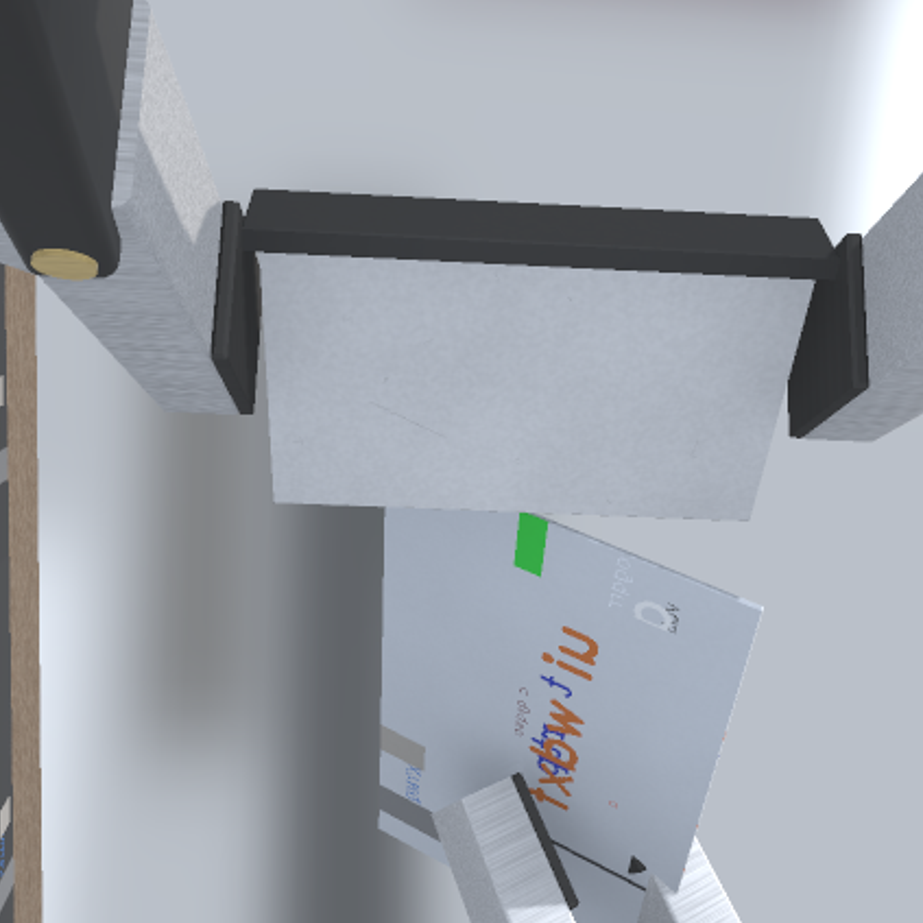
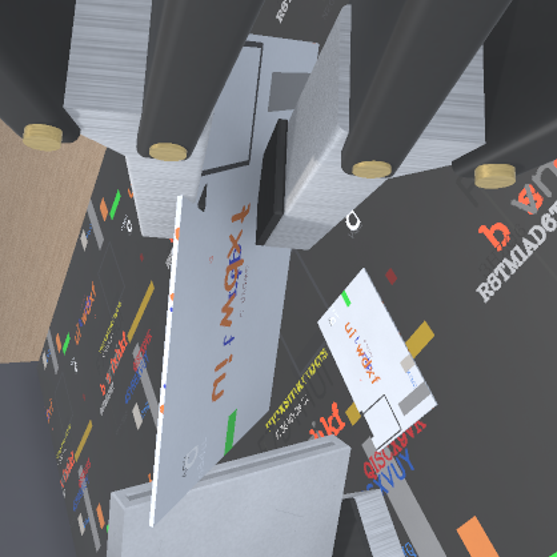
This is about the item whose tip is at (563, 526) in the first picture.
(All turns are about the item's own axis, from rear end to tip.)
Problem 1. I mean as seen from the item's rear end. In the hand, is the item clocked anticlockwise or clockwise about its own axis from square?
Clockwise

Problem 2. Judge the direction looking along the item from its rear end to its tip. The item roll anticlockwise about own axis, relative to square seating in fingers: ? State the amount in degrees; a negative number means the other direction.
-29.6

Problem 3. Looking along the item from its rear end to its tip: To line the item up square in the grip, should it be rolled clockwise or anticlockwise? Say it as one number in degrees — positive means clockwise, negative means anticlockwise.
-29.6

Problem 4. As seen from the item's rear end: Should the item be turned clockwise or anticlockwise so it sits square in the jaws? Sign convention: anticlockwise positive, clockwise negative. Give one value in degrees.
+29.6

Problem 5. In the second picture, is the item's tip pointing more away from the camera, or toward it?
Away
